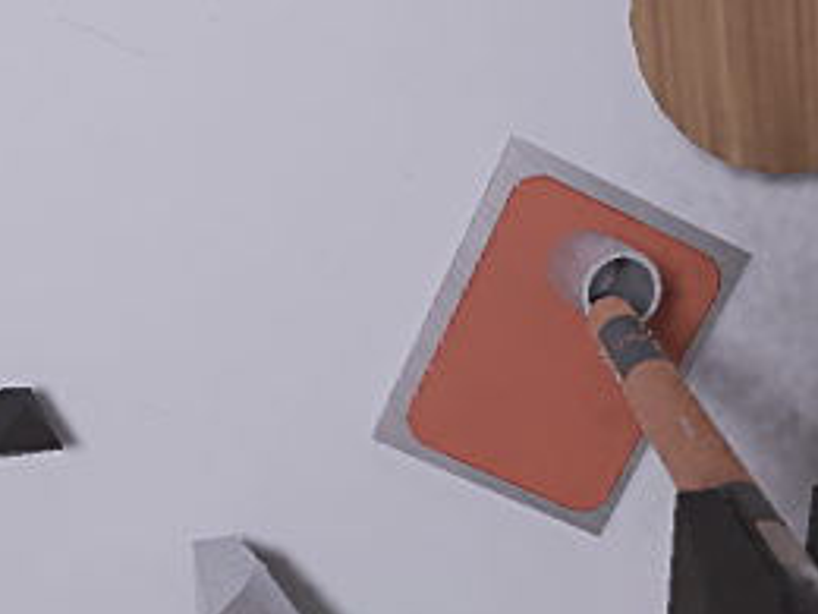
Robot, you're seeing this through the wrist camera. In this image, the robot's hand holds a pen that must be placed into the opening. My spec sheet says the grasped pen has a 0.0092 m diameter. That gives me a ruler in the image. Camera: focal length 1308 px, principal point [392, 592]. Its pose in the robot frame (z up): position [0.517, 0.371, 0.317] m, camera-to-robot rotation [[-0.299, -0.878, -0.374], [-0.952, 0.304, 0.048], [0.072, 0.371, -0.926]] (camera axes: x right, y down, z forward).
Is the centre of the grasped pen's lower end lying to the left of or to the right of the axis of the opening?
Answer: left
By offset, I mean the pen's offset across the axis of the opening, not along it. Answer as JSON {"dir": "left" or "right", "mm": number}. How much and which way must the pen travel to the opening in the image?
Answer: {"dir": "right", "mm": 6.7}
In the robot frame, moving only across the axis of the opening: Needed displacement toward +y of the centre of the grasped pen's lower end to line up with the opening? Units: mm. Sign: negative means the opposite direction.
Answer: -6.6
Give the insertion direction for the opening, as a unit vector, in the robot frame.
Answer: [0.00, 0.00, -1.00]
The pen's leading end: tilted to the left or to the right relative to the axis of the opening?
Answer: right
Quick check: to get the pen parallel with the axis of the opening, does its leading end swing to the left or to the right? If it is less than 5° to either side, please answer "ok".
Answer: ok
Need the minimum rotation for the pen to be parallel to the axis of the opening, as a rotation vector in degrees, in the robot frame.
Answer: [4, 4, 0]
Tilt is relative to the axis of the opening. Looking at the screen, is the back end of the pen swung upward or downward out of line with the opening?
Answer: downward
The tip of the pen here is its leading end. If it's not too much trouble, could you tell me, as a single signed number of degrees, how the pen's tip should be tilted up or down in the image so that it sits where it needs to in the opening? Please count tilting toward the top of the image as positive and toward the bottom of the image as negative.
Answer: -4.9°
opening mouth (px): [621, 291]
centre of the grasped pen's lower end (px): [598, 301]
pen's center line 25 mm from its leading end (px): [619, 335]
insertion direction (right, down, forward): [-0.07, -0.37, 0.93]
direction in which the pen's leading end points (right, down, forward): [-0.02, -0.45, 0.89]
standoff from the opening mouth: 8.6 mm
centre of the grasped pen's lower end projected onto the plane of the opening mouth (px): [589, 294]
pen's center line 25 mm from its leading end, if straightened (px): [627, 323]
